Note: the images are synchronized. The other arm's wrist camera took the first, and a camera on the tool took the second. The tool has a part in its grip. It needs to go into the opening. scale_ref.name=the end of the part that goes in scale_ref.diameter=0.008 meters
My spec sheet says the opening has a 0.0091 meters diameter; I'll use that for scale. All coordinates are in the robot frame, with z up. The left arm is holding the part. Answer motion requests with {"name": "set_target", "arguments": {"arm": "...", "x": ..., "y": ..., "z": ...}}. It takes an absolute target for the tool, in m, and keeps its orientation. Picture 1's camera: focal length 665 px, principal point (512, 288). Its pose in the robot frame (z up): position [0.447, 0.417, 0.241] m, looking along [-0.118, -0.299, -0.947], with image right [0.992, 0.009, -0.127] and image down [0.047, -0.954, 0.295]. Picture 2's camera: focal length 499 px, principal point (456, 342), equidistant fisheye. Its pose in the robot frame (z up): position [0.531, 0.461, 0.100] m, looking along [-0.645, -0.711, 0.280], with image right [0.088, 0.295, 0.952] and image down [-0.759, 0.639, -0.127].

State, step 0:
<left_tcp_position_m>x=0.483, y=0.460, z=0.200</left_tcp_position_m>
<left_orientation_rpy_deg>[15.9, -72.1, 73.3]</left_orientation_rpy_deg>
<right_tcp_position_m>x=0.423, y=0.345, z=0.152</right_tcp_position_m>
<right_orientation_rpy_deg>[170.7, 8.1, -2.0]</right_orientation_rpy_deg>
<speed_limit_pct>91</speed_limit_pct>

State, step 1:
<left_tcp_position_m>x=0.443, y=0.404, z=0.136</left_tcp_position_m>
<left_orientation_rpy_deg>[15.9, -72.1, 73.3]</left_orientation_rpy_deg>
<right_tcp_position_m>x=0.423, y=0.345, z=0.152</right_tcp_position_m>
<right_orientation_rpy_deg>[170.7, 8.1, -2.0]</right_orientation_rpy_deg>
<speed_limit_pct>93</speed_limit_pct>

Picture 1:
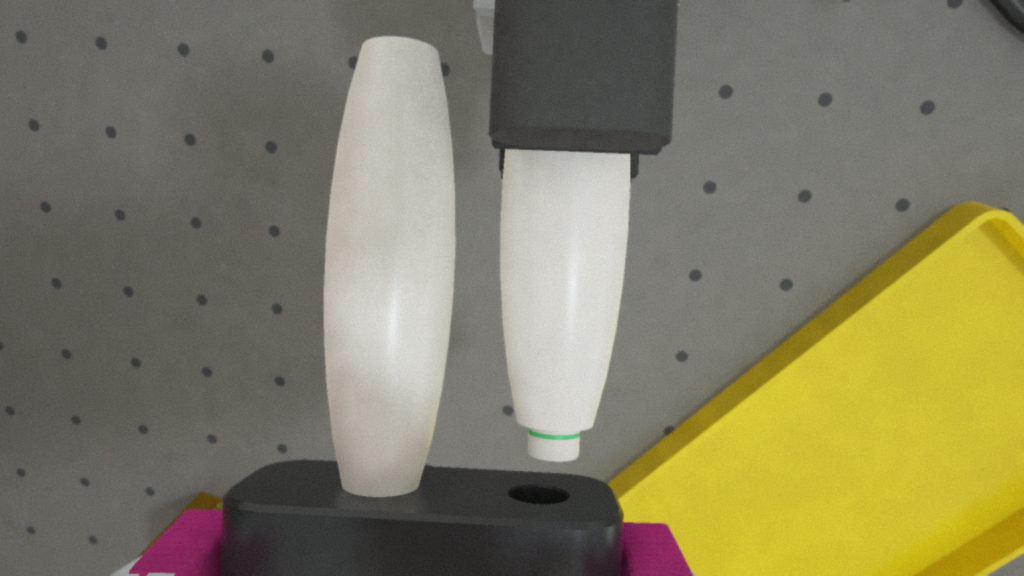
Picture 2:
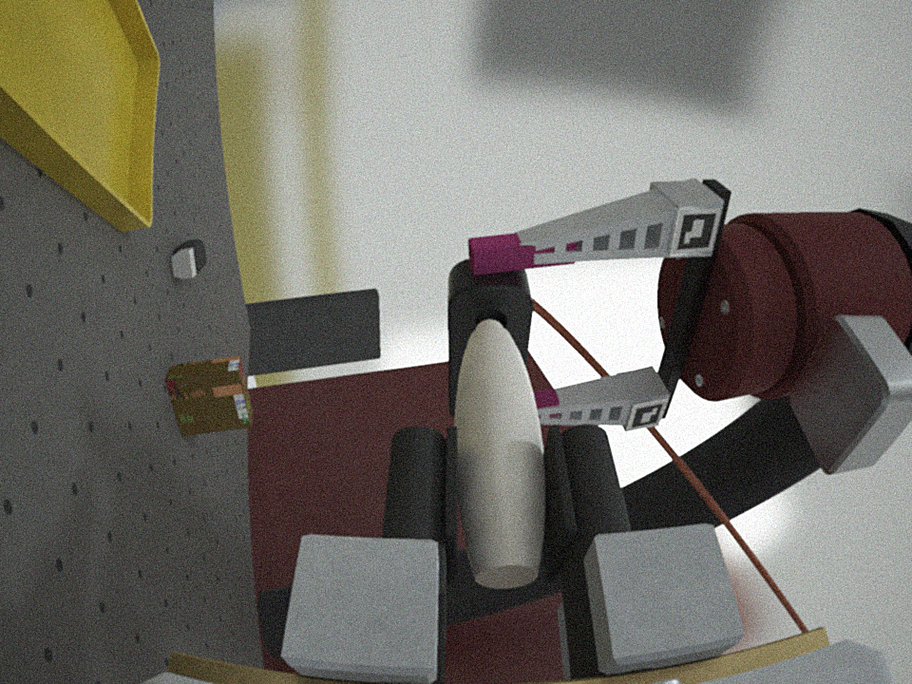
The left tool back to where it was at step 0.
{"name": "set_target", "arguments": {"arm": "left", "x": 0.483, "y": 0.460, "z": 0.200}}
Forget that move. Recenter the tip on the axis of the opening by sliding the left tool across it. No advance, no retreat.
{"name": "set_target", "arguments": {"arm": "left", "x": 0.441, "y": 0.404, "z": 0.137}}
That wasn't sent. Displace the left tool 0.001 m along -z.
{"name": "set_target", "arguments": {"arm": "left", "x": 0.443, "y": 0.404, "z": 0.135}}
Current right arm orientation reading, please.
[170.7, 8.1, -2.0]
